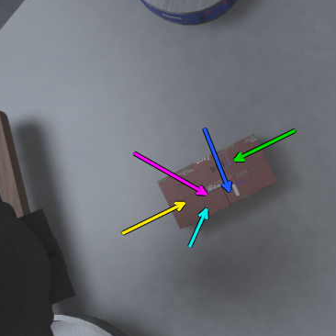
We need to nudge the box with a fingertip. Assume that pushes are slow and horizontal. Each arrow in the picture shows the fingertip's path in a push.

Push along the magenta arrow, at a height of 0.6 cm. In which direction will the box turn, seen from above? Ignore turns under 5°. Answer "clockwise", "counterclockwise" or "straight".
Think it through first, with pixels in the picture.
The push goes from (135, 153) to (205, 193).
In the picture, it goes mostly right.
The center of mass is at (219, 181).
The push's line passes below the center of mass.
Pushing right, below the center of mass, turns it counterclockwise.
Answer: counterclockwise
